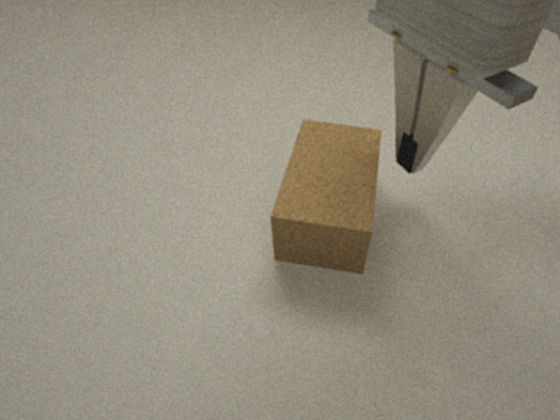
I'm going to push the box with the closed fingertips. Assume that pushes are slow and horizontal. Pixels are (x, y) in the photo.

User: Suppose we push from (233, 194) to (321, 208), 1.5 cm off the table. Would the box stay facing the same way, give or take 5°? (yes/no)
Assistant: no
